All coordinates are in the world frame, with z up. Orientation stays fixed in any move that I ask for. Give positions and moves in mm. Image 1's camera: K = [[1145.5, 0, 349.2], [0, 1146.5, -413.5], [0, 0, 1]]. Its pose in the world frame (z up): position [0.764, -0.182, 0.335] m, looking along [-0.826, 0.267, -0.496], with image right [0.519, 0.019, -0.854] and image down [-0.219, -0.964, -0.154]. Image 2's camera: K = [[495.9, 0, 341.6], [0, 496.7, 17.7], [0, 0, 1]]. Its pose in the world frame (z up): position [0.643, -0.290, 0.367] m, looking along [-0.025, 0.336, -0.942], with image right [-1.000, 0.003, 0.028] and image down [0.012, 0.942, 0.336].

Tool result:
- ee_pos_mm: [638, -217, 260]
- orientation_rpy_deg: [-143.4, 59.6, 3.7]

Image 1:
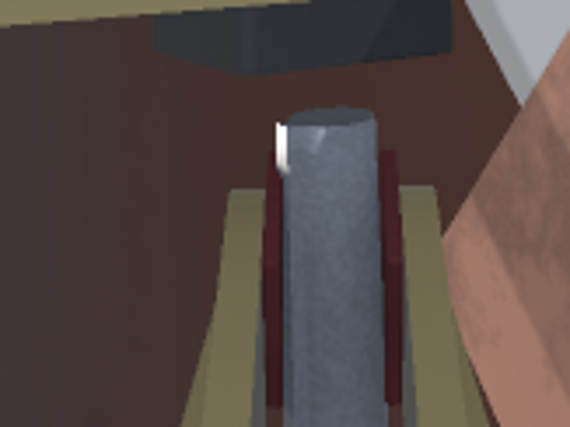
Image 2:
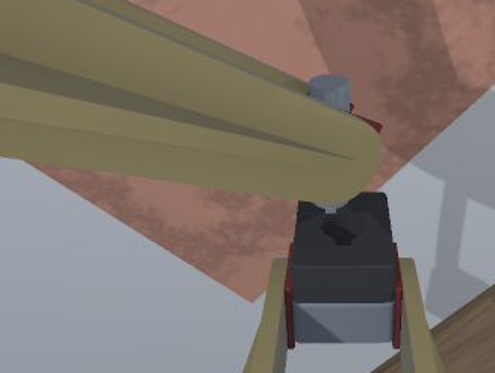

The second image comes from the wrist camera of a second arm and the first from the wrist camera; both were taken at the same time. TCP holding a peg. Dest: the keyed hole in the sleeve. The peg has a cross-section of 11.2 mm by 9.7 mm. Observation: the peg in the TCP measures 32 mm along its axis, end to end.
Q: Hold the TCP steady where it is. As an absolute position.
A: [638, -217, 260]
